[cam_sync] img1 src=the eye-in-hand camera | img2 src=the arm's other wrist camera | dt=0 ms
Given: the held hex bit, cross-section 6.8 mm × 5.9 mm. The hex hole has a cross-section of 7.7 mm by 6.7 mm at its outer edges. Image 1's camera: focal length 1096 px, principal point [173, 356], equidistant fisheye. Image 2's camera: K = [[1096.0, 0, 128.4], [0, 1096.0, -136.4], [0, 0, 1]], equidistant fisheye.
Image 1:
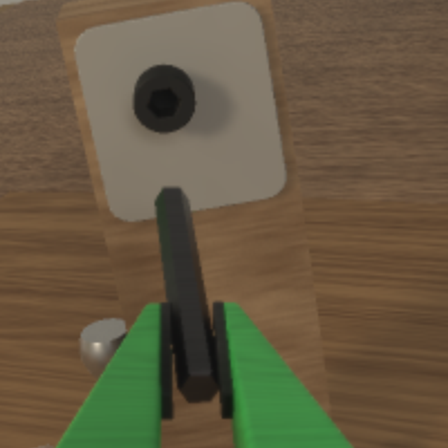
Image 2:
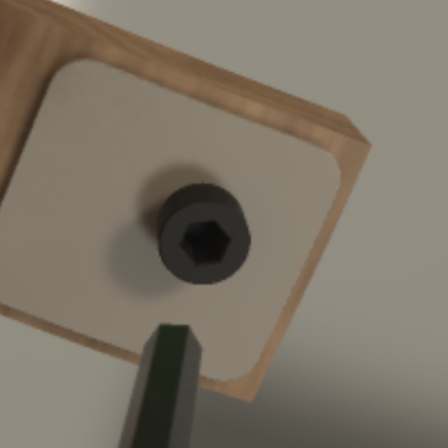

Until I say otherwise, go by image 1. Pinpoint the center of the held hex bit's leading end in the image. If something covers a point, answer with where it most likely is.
[171, 199]

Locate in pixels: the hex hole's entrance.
[164, 104]

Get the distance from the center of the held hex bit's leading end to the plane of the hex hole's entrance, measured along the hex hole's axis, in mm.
44

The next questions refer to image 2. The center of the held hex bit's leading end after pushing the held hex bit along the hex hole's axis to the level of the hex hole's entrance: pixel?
[162, 227]

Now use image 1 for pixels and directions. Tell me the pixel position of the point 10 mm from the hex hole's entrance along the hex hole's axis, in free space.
[164, 116]

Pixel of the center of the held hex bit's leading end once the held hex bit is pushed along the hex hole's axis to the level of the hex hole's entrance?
[169, 132]

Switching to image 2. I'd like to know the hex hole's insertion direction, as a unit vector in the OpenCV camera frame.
[0.00, 0.00, 1.00]

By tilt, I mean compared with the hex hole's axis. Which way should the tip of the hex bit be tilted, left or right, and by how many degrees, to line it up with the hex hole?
Left, 7 degrees

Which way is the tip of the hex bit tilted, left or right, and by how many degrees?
Right, 7 degrees

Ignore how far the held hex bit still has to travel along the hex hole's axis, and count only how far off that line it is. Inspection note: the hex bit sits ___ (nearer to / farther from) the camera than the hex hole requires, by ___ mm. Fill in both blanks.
Nearer to, 4 mm

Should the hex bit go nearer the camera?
No

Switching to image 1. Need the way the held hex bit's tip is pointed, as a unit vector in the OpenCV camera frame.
[-0.07, -0.58, 0.81]

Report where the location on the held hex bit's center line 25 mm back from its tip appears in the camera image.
[181, 263]

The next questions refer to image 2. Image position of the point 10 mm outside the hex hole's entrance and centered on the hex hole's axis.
[209, 266]

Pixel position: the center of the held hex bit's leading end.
[173, 345]

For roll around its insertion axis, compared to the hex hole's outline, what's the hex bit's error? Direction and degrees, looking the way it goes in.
Clockwise 10°

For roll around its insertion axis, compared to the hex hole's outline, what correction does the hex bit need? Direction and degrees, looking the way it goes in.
Counterclockwise 10°

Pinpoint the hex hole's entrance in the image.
[204, 243]
